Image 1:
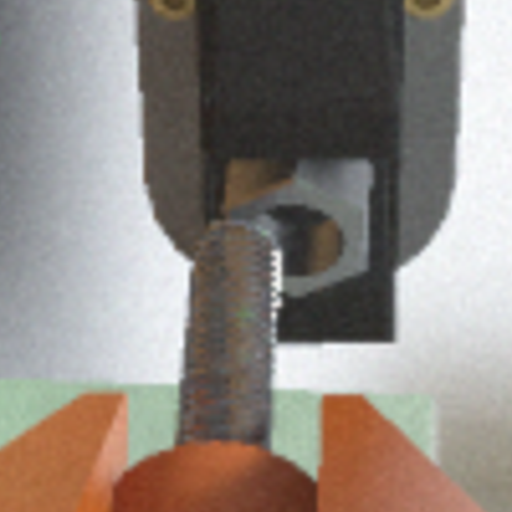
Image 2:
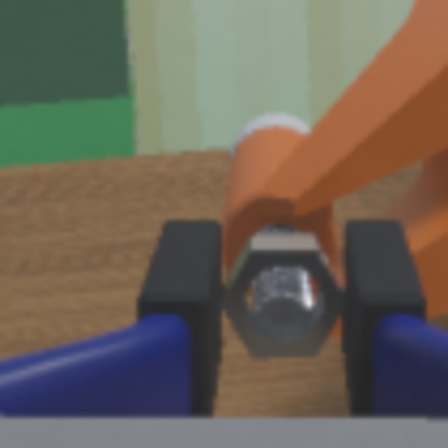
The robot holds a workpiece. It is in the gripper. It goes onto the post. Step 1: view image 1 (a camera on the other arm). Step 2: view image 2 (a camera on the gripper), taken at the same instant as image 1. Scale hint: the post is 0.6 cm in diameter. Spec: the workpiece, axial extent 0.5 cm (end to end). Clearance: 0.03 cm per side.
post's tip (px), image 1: [235, 251]
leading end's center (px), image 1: [295, 241]
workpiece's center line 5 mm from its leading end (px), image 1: [300, 192]
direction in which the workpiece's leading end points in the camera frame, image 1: [-0.03, 0.63, -0.77]
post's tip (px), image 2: [282, 324]
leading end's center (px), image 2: [281, 287]
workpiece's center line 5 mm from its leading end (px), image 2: [284, 303]
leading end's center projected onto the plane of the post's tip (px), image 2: [281, 282]
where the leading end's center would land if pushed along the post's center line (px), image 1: [295, 253]
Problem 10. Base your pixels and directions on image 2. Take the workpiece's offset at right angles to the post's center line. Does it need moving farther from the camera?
Yes.
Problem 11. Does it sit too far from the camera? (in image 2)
No.
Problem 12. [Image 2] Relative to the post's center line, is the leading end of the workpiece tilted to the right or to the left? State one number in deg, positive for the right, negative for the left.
-2.1
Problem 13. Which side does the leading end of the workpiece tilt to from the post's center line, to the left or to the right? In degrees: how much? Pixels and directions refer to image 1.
left, 2.5°
